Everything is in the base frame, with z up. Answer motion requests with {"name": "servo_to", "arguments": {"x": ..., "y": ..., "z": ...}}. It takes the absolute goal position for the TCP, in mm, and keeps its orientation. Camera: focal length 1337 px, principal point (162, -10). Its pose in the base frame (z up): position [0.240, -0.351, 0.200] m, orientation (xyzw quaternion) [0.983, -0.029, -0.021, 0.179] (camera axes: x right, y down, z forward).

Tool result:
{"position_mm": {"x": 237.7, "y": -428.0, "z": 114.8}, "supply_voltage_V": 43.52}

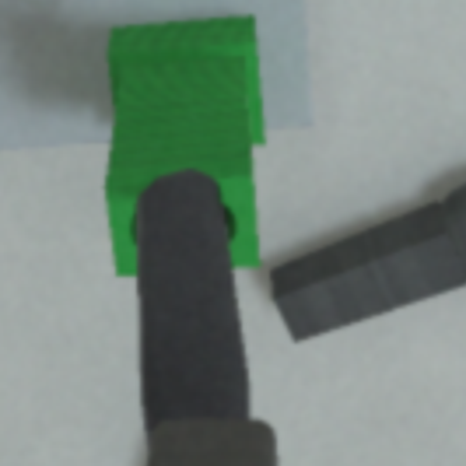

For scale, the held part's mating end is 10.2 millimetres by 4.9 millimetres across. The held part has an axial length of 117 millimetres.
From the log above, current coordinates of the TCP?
{"x": 237.7, "y": -428.0, "z": 114.8}

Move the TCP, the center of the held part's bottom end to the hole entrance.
{"name": "servo_to", "arguments": {"x": 238.0, "y": -435.0, "z": 113.3}}

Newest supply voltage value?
43.52 V
